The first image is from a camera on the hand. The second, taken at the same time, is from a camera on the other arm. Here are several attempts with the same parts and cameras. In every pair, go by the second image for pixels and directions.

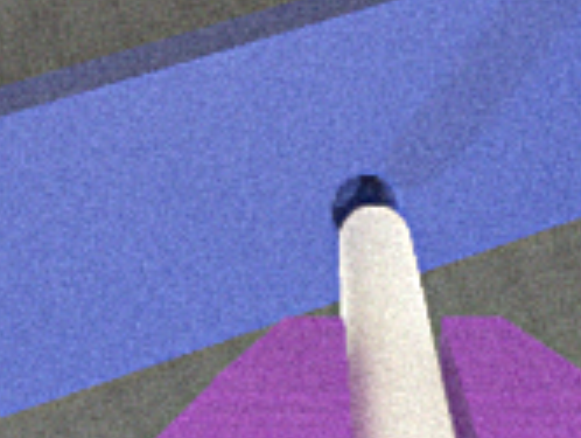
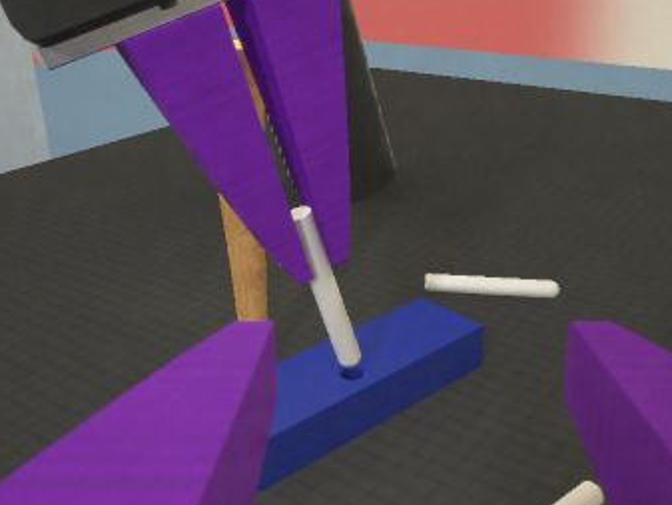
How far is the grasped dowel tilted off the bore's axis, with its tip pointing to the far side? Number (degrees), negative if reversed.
8
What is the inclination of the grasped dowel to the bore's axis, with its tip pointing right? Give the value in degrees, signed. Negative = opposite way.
14
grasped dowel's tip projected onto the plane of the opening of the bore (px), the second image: (352, 374)
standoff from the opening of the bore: 5 mm

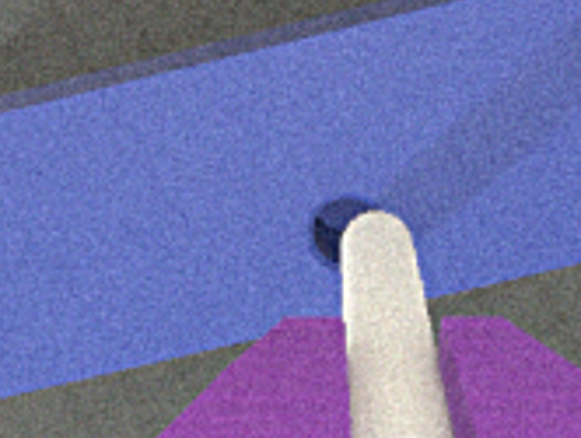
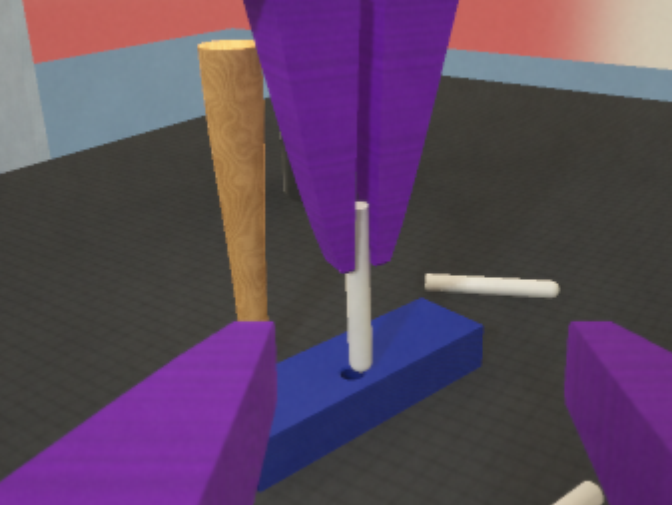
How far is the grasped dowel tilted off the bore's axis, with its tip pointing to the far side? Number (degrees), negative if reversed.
0
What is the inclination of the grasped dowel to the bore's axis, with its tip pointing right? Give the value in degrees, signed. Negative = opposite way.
0
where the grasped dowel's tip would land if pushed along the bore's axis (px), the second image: (361, 370)
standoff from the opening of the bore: 0 mm
